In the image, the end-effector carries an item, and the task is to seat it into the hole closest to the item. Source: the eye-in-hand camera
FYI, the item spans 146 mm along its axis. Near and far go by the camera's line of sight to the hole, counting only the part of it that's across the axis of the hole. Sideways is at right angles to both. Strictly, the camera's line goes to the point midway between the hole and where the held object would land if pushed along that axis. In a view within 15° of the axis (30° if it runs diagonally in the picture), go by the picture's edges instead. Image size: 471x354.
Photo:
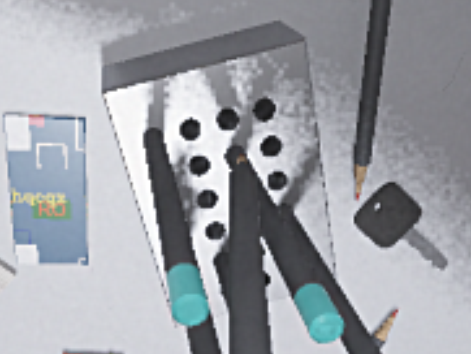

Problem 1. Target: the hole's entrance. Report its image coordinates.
(227, 119)
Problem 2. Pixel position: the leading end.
(241, 154)
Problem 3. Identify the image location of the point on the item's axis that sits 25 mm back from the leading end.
(242, 184)
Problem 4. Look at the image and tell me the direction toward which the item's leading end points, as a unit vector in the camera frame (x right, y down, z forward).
[0.01, -0.55, 0.83]
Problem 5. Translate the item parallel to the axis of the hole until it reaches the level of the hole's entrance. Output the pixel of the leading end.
(227, 129)
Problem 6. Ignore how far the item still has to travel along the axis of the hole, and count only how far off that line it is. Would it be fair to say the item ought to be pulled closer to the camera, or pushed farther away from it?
pulled
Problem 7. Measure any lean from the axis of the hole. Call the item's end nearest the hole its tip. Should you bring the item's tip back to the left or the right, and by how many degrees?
The left, 8°
